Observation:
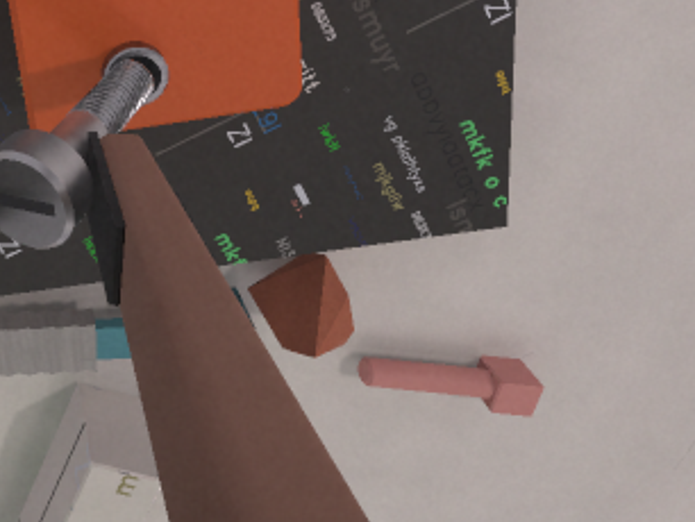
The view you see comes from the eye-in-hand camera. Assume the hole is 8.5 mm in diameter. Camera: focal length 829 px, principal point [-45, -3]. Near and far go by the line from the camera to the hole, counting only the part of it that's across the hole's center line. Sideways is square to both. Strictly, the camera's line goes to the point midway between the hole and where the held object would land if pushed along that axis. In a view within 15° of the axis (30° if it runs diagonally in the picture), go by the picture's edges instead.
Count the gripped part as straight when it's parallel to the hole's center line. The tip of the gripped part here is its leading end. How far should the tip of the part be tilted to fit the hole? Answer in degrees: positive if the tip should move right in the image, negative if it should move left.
-31°

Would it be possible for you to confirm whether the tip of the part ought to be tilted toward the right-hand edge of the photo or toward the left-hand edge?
It ought to be tilted toward the left-hand edge.

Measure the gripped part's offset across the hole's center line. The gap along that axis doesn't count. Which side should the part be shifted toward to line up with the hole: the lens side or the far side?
the far side

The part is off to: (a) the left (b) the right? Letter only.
a

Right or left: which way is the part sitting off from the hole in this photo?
left

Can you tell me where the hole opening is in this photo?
[136, 78]

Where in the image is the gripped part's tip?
[132, 79]

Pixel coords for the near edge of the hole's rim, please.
[127, 57]

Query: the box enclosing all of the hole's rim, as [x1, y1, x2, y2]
[112, 55, 161, 100]

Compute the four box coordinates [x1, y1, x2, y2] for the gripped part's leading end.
[112, 59, 154, 100]

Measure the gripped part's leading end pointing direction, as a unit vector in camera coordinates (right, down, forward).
[0.55, -0.35, 0.76]

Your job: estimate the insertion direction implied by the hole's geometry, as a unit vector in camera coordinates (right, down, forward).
[0.02, -0.32, 0.95]

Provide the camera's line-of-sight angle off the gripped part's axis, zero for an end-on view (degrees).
35°

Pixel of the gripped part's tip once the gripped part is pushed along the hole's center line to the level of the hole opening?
[130, 74]
